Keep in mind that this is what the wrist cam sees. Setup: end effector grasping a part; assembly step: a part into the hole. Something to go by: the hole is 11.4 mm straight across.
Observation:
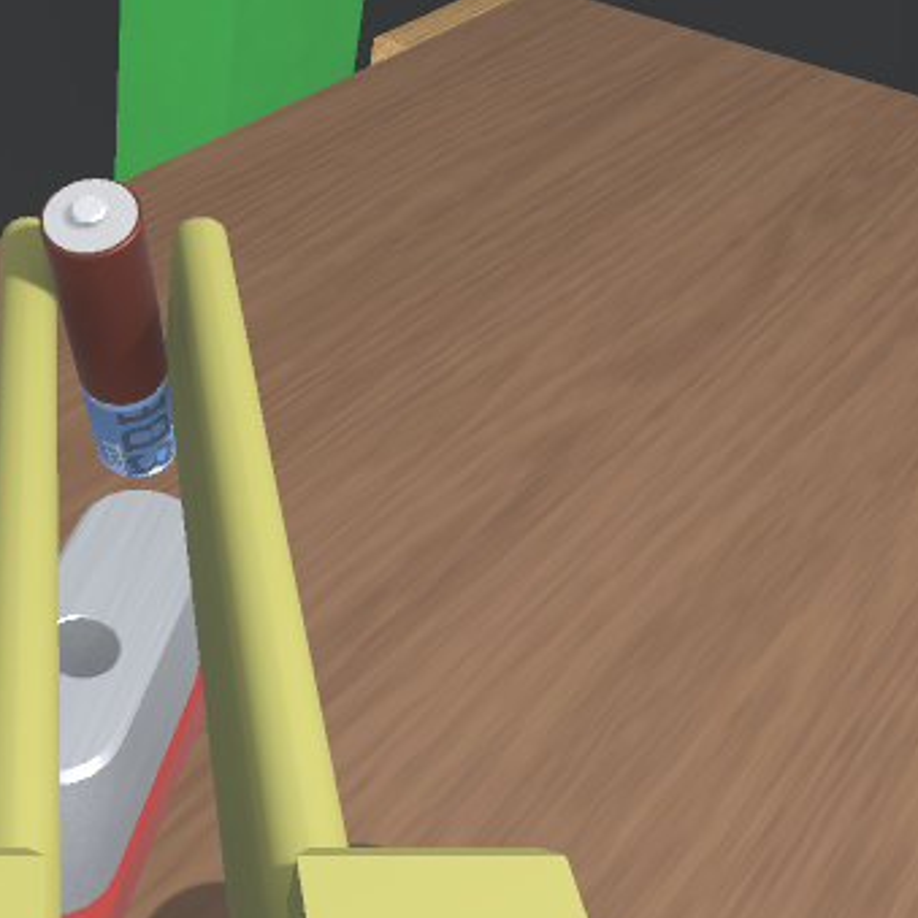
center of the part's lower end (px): (138, 441)
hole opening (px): (82, 645)
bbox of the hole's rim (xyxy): [44, 616, 119, 676]
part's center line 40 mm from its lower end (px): (95, 240)
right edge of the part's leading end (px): (178, 440)
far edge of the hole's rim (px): (83, 616)
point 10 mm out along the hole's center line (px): (83, 599)
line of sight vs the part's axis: 31°
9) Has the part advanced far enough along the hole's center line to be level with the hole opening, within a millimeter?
no
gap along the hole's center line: 49.1 mm
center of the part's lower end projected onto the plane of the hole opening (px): (125, 699)
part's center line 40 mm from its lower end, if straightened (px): (152, 160)
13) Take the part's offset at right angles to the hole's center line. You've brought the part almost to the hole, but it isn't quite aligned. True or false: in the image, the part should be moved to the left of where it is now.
True
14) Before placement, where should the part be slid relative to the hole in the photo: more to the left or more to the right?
It should be slid more to the left.
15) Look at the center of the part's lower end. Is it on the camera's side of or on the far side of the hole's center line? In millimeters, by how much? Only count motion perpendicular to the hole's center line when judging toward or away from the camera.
camera's side, 9.3 mm
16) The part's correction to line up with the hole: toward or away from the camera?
Away
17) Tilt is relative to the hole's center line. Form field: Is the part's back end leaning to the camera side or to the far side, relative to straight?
The back end leans 19° to the camera side.
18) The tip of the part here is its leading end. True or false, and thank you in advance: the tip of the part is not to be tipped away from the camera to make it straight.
True
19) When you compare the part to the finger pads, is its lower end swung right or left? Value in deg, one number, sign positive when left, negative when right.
-9
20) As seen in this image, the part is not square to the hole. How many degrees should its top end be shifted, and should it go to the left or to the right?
8 degrees, to the right
